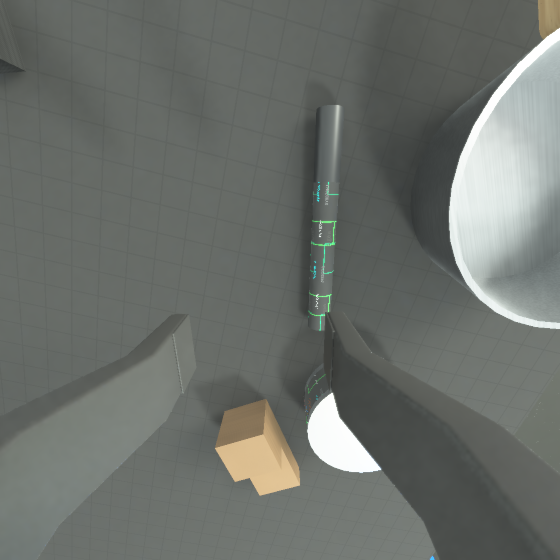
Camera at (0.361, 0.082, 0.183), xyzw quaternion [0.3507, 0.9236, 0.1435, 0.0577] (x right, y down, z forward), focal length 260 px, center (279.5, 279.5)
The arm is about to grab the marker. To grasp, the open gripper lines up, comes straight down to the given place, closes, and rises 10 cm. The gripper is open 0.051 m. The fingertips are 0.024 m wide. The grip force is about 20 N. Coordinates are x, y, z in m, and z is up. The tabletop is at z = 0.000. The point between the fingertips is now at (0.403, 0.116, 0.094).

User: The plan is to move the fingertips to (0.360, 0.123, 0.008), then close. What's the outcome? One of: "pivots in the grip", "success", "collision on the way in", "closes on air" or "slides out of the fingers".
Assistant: success

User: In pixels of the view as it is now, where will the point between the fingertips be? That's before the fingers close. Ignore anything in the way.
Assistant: (323, 243)

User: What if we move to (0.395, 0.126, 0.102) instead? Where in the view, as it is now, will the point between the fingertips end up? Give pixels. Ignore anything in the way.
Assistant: (290, 357)

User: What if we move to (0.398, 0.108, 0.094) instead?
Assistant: (252, 320)

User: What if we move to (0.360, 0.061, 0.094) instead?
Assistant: (237, 143)
